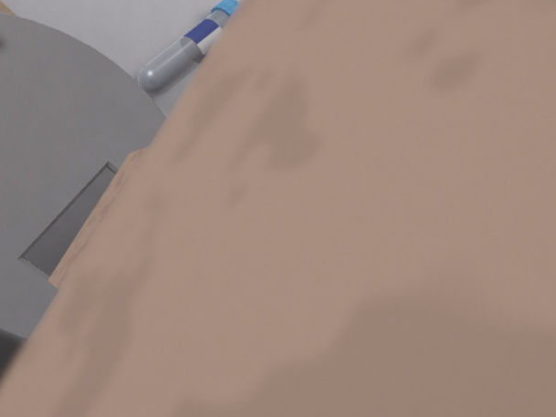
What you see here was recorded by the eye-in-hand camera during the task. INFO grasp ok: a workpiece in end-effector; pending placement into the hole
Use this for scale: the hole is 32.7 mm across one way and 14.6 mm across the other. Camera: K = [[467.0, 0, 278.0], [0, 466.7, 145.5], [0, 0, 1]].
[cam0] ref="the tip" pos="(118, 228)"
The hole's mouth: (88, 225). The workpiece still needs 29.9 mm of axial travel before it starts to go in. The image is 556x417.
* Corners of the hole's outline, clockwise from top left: (108, 165), (145, 197), (67, 289), (23, 258)
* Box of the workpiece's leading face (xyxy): [47, 153, 177, 307]
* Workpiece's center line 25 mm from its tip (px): (153, 232)
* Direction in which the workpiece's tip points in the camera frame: [-0.55, 0.12, 0.83]
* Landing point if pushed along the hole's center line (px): (92, 221)
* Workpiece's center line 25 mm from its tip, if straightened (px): (151, 237)

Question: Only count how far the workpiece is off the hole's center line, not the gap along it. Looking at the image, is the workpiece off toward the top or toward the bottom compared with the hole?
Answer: It's off toward the top of the image.

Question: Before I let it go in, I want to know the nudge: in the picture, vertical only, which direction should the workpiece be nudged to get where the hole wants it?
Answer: Down

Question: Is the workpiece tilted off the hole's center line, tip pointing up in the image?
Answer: No

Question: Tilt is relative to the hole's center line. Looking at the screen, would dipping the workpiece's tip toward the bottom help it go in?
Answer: No

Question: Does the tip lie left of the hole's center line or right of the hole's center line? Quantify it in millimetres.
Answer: 0.9 mm right

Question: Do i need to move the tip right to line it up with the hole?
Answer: No

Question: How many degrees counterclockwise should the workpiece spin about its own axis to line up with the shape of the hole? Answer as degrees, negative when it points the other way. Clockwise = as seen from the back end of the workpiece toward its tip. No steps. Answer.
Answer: -9

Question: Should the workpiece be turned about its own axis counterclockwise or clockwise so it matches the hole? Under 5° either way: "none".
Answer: Clockwise
